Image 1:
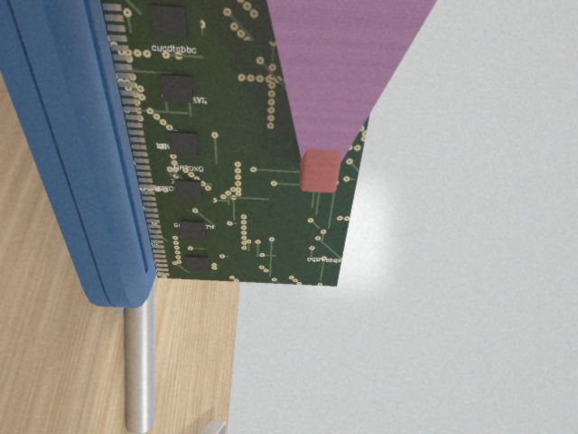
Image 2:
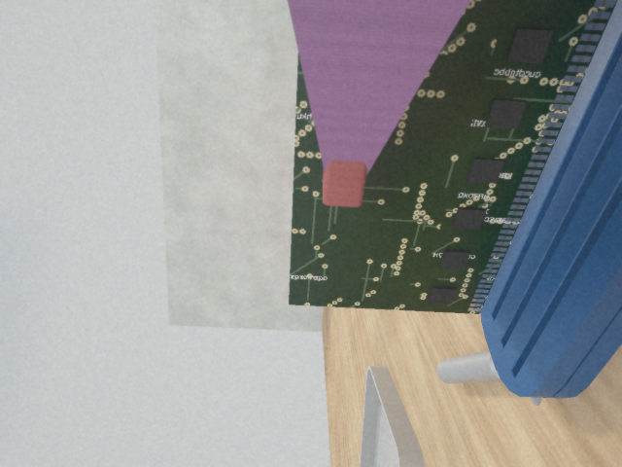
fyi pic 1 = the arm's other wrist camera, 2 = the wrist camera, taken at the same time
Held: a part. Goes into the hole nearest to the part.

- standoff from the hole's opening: 3.6 mm
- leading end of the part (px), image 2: (539, 175)
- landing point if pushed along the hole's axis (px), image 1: (115, 141)
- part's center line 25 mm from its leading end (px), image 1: (232, 147)

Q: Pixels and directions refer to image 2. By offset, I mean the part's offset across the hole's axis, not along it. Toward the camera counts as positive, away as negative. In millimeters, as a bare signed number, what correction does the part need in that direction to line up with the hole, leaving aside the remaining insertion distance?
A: 1.5

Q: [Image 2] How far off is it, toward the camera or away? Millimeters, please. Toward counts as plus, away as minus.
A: -1.5 mm
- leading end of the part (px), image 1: (130, 141)
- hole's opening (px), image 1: (117, 136)
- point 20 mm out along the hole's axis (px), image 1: (198, 141)

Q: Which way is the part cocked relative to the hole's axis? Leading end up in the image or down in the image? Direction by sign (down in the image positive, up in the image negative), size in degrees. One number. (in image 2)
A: 0
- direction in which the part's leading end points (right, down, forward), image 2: [1.00, 0.05, 0.02]
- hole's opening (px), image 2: (557, 178)

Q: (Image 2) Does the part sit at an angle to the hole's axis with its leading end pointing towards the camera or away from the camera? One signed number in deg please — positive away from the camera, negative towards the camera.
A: 0

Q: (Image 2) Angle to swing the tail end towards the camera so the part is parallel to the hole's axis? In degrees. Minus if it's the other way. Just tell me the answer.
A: 0
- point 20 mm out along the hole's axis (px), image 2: (471, 174)

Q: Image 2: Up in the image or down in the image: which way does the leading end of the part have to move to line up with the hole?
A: down

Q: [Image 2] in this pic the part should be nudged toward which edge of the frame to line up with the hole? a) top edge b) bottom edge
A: b
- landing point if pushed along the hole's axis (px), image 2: (554, 175)
